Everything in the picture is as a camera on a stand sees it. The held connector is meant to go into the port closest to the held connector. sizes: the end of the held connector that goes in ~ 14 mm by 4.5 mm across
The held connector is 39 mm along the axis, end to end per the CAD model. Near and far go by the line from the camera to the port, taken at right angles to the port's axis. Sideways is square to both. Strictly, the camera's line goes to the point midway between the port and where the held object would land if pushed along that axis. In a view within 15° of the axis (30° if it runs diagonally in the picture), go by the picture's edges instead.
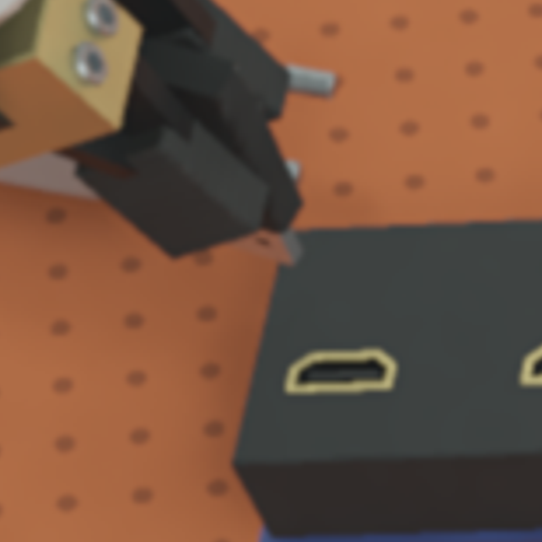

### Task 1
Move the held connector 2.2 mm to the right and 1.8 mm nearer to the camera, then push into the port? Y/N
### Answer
No. Swing the held connector's tail end 4 degrees further from the camera, pivoting on its tip. Turn it 20 degrees anticlockwise, as seen from its tail end. Then make that move, and slide it straight in.
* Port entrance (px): (342, 371)
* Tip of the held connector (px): (260, 242)
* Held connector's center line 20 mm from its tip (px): (219, 155)
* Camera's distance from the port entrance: 66.5 cm
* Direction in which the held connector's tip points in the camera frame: [0.13, 0.48, 0.87]
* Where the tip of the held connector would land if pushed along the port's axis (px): (324, 370)
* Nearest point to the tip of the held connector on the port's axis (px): (278, 243)
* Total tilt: 4 degrees
